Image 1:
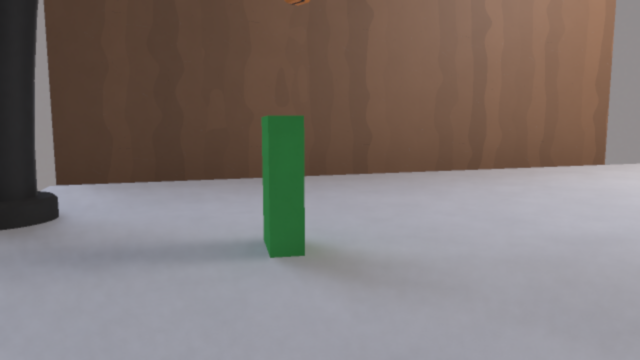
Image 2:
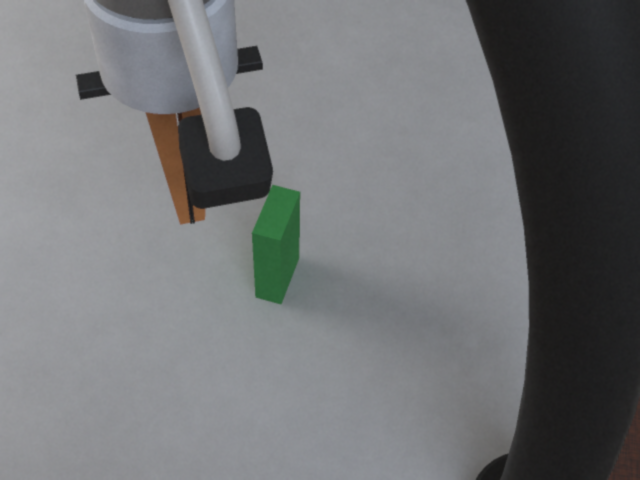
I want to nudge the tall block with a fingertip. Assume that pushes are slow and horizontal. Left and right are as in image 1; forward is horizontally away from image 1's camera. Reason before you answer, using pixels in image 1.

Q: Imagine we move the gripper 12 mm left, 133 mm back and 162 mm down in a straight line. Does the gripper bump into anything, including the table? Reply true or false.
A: Path of the gripper's tip: [297, 2] to [267, 238]
Height above the table: 179 mm to 17 mm
After 121 mm, a finger hits the tall block at [289, 117].
Answer: true
